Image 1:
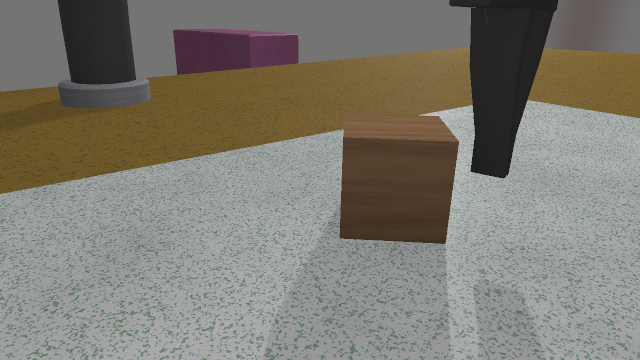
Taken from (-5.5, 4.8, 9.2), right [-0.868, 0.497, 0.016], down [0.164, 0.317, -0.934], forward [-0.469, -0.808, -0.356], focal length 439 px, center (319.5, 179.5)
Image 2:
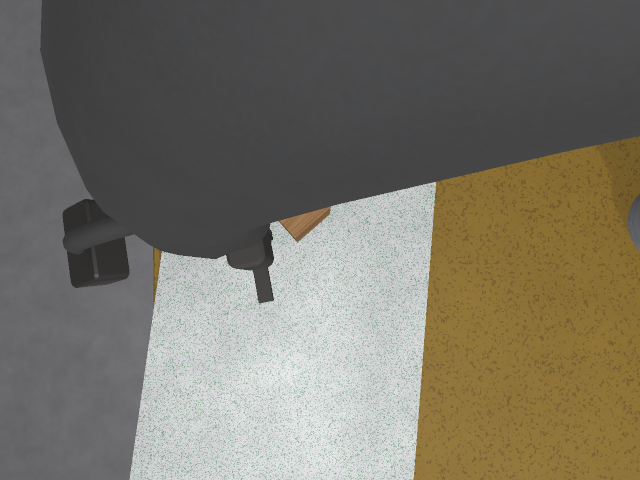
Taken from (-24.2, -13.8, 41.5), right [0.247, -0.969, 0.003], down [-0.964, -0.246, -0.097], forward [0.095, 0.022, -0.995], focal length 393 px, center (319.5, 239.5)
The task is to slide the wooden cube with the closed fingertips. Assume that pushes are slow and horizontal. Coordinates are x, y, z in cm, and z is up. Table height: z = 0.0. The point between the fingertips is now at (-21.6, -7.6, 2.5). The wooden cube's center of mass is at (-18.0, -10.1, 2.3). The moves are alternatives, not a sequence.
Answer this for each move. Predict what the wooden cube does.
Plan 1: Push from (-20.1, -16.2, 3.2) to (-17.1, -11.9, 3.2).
It slides, and turns counterclockwise by about 25° (seen from above).
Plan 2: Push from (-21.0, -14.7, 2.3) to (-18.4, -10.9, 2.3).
It slides along with almost no turn.
